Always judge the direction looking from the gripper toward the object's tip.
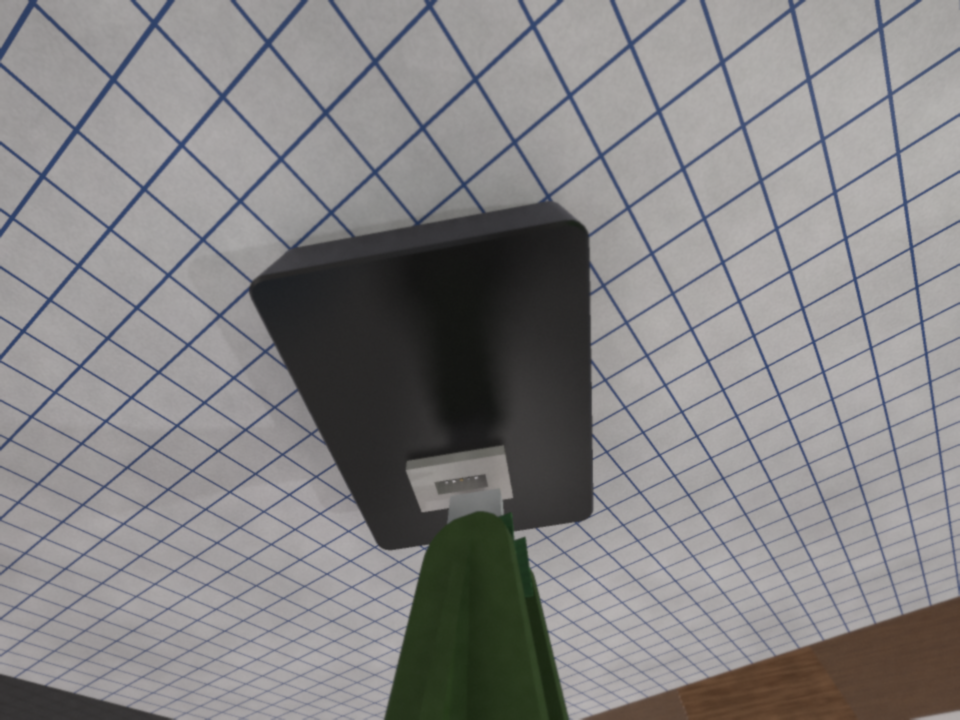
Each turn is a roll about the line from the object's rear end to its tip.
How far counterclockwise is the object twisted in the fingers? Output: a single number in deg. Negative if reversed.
-13.9

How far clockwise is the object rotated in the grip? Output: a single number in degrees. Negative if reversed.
13.9

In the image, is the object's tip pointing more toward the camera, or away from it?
away
